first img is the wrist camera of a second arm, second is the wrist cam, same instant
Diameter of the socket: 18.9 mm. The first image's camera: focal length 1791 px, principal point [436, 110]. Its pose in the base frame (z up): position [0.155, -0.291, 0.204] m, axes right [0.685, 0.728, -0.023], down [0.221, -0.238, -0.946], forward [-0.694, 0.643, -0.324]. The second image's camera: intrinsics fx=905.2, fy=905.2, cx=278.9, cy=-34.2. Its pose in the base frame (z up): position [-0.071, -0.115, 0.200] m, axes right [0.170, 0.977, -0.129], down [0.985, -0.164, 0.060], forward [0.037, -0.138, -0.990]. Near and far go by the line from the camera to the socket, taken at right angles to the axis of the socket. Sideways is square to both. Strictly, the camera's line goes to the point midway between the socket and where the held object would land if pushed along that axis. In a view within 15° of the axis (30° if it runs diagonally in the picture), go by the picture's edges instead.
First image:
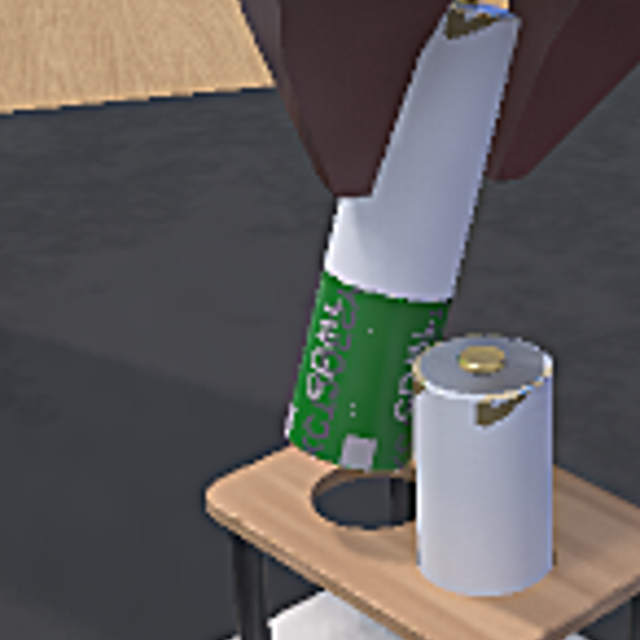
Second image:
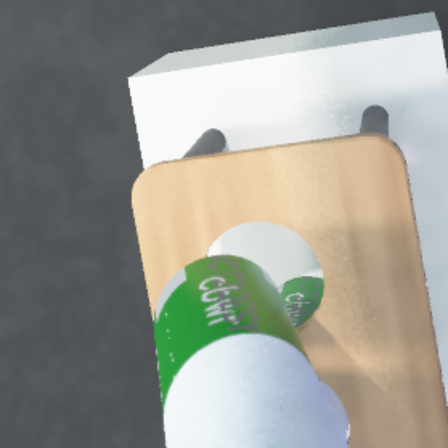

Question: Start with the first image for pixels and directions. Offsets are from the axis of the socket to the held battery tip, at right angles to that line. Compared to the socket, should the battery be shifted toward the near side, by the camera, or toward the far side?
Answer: Toward the far side, 3 mm.
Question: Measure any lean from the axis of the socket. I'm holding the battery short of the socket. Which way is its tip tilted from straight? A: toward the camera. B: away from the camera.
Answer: A
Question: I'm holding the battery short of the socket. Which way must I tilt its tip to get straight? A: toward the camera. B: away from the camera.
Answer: B
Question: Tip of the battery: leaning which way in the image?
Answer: Left
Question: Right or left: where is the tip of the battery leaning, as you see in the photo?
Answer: left
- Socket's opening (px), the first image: [374, 494]
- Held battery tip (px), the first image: [348, 447]
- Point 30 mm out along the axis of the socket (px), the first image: [367, 305]
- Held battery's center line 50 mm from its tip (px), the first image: [430, 106]
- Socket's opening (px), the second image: [261, 282]
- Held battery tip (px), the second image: [218, 317]
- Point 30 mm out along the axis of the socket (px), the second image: [224, 385]
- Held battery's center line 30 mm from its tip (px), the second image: [251, 436]
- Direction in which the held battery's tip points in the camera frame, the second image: [-0.18, -0.05, 0.98]
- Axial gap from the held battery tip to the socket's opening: 10 mm
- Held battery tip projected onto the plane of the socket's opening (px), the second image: [231, 288]
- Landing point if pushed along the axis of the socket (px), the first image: [350, 507]
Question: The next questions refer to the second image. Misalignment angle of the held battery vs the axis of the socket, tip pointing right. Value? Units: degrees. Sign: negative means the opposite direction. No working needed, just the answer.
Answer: -17
